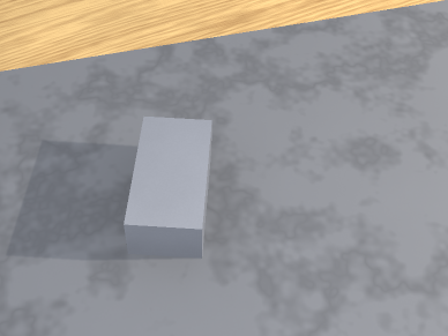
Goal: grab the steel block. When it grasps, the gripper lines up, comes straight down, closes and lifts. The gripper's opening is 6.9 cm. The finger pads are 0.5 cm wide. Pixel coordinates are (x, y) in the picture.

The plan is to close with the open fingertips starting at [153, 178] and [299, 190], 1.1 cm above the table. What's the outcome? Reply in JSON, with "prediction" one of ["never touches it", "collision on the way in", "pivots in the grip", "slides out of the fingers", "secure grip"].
{"prediction": "collision on the way in"}
